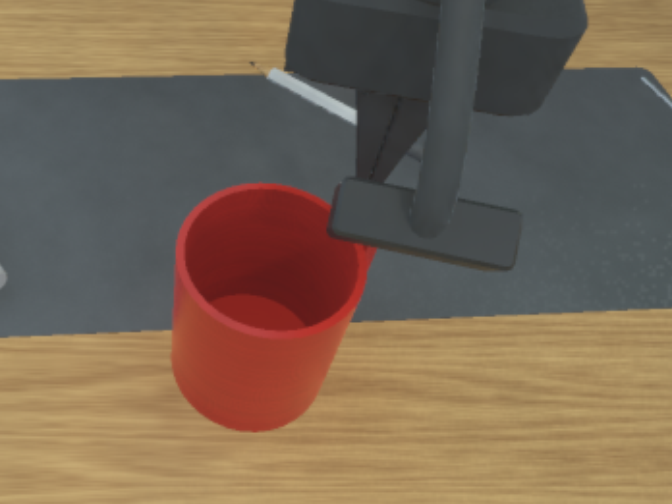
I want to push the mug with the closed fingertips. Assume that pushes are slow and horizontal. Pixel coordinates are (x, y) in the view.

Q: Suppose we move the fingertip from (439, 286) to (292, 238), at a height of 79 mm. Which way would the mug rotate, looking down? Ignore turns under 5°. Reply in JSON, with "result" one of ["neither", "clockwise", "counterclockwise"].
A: {"result": "counterclockwise"}
